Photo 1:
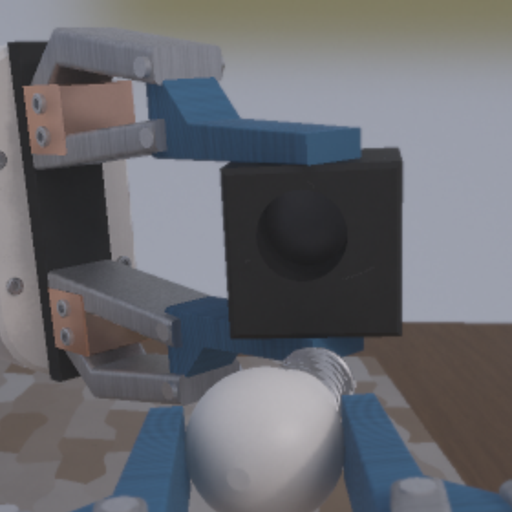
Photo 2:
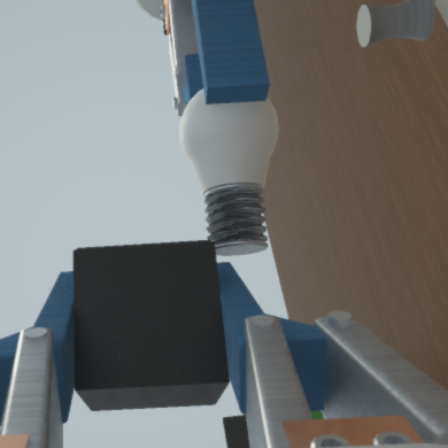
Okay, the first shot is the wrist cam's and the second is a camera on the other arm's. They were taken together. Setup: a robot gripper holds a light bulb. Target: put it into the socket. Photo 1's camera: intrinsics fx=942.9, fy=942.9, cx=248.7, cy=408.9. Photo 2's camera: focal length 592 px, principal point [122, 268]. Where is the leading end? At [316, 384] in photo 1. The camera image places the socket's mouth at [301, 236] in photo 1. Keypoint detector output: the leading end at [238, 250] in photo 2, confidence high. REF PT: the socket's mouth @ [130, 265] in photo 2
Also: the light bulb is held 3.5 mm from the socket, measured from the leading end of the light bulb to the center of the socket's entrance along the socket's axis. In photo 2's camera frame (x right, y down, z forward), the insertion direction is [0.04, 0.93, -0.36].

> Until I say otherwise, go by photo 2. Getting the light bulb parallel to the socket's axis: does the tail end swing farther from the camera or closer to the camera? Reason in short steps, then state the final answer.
Leading end at [238, 250]
30 mm back along its center line: [229, 147]
If it were straight, that would be at [226, 157]
The difference has a component of 11.0 px closer to the camera
At about 1.84 px/mm, that's 11.0 / 1.84 = 6.0 mm
Its tail end leans asin(6.0 / 30) = 12° that way, so its leading end points farther from the camera
Final answer: Farther
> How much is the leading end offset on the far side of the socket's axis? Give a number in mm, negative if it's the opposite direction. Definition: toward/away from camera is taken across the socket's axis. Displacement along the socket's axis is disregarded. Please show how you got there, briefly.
Leading end at [238, 250], socket at [130, 265]
Gap along the axis ≈ 3.5 mm
Pushed straight in, it lands at [239, 262]
Its miss has a component of 6.0 px farther from the camera
Scale that way ≈ 1.31 px/mm
Offset = 6.0 / 1.31 = 4.6 mm
Final answer: 4.6
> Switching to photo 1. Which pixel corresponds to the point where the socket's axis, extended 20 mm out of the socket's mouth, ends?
[293, 254]
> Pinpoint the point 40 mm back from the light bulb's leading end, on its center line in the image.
[255, 458]
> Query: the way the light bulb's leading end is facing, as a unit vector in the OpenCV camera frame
[0.32, -0.34, 0.89]
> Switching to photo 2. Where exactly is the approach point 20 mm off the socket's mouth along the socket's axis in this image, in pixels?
[127, 200]
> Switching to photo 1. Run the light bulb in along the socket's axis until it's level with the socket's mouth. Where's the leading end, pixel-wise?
[317, 379]
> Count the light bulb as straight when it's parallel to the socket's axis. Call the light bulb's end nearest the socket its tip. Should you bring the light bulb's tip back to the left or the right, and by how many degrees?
The left, 12°
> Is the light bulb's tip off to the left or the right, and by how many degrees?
The right, 12°
